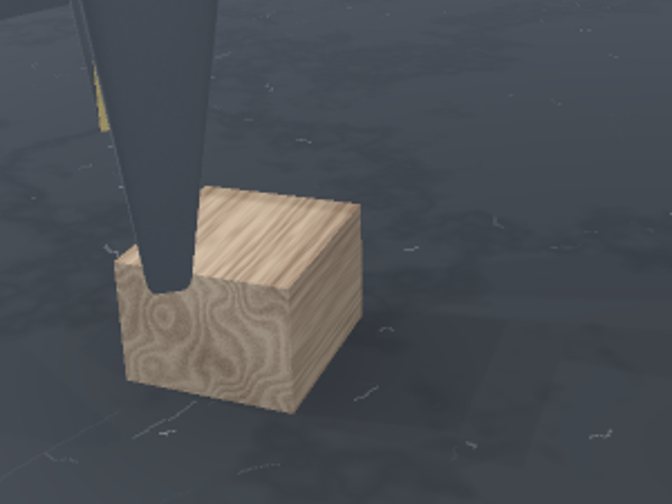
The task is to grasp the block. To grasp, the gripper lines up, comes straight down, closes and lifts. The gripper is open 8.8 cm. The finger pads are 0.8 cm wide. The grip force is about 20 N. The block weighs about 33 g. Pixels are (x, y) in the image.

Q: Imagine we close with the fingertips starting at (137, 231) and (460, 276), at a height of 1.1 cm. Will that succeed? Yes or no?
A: No
